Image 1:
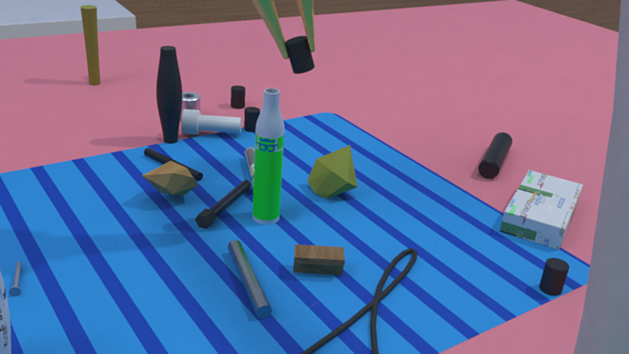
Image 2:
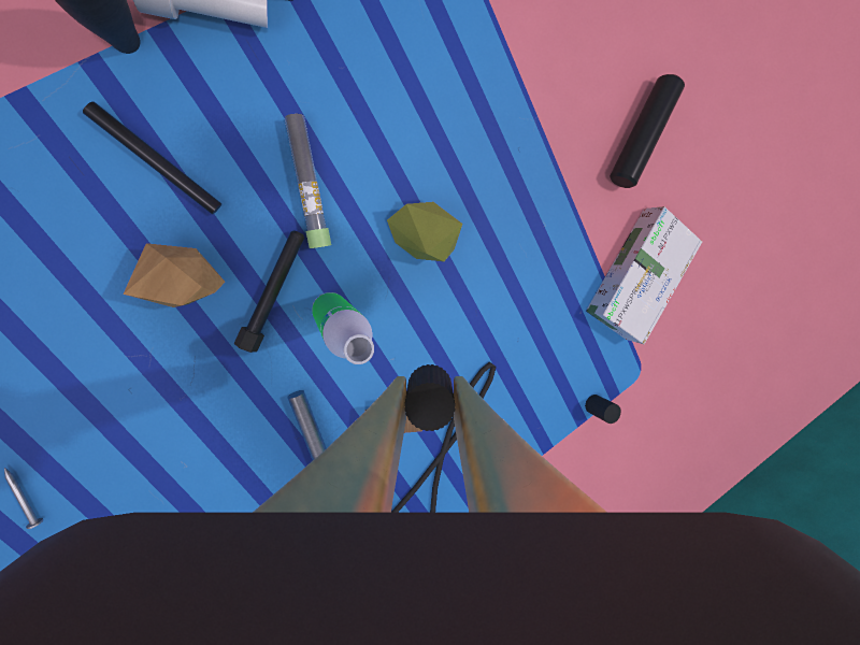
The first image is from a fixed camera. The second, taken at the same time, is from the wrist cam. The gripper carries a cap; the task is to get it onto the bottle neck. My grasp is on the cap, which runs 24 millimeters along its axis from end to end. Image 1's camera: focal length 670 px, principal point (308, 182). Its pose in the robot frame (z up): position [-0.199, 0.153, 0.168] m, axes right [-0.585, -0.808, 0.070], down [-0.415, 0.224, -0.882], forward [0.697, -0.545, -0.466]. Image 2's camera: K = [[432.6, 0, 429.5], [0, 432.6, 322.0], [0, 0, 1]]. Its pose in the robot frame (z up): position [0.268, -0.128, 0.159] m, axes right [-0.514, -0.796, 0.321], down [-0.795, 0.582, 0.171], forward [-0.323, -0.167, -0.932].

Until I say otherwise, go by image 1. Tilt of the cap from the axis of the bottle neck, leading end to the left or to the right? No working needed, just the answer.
Right
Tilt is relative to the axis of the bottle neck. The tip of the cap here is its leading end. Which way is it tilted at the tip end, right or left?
right
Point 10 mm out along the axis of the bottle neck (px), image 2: (363, 355)
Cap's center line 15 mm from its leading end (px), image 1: (298, 50)
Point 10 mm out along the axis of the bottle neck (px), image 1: (272, 78)
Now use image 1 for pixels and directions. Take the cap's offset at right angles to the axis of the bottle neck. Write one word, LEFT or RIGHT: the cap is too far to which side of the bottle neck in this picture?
RIGHT
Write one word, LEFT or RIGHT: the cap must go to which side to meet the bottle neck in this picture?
LEFT
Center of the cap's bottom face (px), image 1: (304, 69)
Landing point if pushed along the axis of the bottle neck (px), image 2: (413, 369)
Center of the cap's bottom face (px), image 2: (429, 385)
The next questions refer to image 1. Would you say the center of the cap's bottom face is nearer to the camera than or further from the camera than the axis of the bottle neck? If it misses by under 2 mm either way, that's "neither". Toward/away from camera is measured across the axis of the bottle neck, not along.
Nearer
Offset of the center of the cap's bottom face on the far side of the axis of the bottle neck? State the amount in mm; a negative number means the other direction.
-9.8
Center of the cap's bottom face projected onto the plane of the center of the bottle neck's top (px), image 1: (302, 97)
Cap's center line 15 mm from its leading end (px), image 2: (429, 398)
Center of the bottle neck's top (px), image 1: (271, 90)
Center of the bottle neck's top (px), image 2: (359, 349)
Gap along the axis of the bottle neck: 22.5 mm
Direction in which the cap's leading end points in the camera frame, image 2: [0.00, -0.16, 0.99]
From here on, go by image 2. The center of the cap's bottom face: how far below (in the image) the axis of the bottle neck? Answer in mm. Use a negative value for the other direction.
10.9
